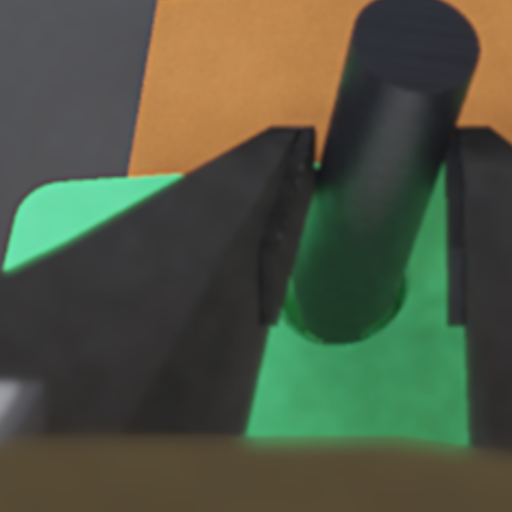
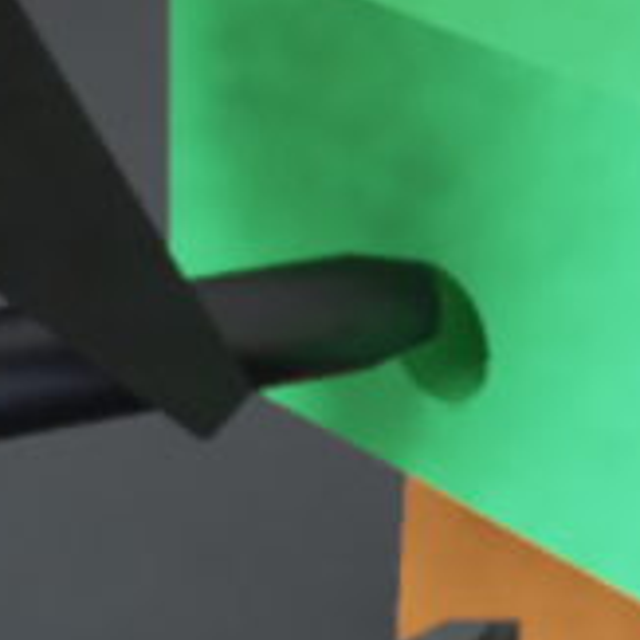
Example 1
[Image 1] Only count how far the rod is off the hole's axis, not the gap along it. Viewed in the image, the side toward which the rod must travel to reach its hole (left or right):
Right

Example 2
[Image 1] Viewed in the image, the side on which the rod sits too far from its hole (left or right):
Left

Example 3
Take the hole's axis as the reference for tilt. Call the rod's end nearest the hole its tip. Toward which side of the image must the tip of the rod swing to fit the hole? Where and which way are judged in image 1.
Right

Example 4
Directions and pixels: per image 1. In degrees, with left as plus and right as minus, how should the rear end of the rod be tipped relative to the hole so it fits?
+17°

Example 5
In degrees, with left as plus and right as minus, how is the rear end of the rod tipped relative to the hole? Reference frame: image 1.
-17°

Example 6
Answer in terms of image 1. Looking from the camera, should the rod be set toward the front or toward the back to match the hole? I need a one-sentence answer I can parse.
It should be set toward the back.
